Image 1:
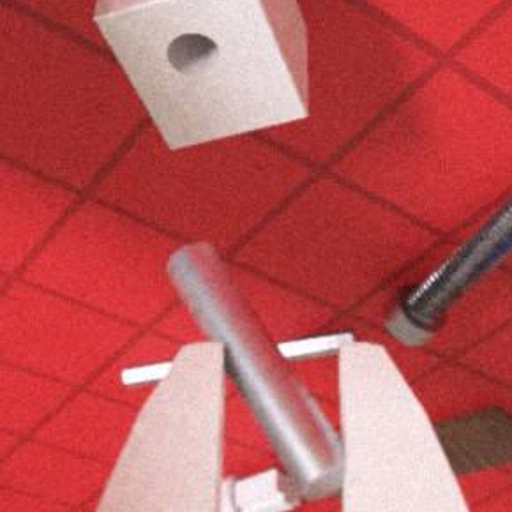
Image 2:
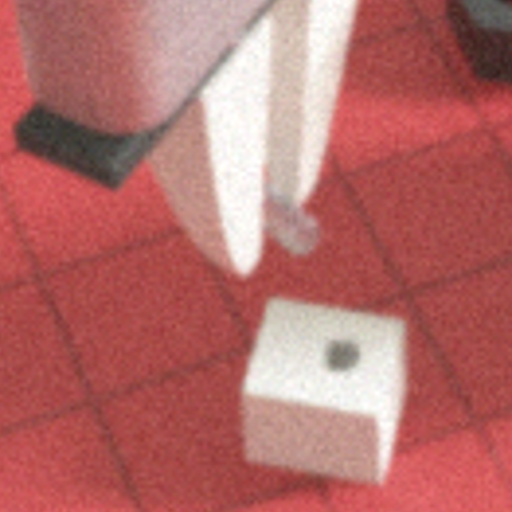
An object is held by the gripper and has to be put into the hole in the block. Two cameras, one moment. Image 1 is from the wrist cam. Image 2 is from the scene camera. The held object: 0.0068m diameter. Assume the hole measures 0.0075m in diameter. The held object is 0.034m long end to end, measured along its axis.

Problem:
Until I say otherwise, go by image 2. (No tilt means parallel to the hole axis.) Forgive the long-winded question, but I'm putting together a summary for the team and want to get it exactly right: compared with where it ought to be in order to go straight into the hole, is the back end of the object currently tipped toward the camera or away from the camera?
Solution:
Toward
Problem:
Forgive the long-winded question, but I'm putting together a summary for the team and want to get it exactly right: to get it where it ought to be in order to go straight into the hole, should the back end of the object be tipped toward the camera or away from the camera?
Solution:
Away
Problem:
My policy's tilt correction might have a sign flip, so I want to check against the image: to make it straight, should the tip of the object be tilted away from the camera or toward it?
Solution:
The tip should be tilted toward the camera.
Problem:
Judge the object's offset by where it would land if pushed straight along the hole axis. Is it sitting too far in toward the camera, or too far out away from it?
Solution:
Too far out away from it
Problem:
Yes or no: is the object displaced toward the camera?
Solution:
No
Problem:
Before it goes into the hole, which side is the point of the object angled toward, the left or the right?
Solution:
It's angled toward the right.
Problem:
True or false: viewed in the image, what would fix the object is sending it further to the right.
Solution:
True
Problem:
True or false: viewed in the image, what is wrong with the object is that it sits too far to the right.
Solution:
False
